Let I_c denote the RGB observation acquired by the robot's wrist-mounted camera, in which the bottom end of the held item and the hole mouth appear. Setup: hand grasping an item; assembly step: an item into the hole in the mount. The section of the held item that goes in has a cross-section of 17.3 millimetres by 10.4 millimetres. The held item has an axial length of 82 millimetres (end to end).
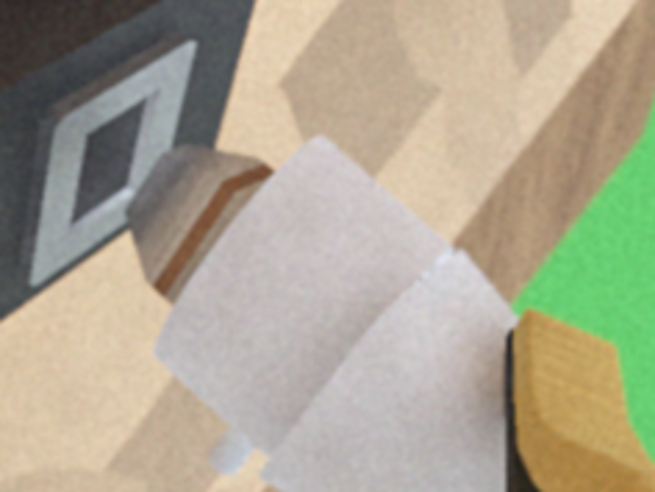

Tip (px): [155, 177]
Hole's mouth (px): [112, 164]
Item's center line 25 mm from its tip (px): [308, 311]
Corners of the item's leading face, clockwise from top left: [161, 153], [186, 144], [149, 200], [123, 211]
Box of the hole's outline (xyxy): [72, 96, 153, 231]
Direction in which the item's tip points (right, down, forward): [-0.76, -0.64, 0.10]
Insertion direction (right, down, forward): [-0.80, -0.58, 0.17]
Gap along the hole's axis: 7.1 mm
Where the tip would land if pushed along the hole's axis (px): [111, 144]

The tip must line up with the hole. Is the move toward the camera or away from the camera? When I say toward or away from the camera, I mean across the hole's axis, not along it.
Away

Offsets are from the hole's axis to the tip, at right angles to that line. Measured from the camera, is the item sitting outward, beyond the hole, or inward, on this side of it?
Inward

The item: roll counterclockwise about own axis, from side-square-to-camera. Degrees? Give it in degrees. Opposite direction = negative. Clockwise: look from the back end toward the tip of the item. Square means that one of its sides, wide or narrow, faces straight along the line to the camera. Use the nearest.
31

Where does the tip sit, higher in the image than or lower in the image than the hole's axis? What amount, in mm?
Higher, 1.9 mm

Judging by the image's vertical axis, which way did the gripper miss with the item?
Up

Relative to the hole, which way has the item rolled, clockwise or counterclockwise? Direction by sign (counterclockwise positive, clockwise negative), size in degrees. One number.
-22

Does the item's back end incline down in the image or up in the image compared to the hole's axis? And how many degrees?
Down, 4 degrees

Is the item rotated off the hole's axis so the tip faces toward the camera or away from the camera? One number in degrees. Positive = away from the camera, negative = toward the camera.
-5
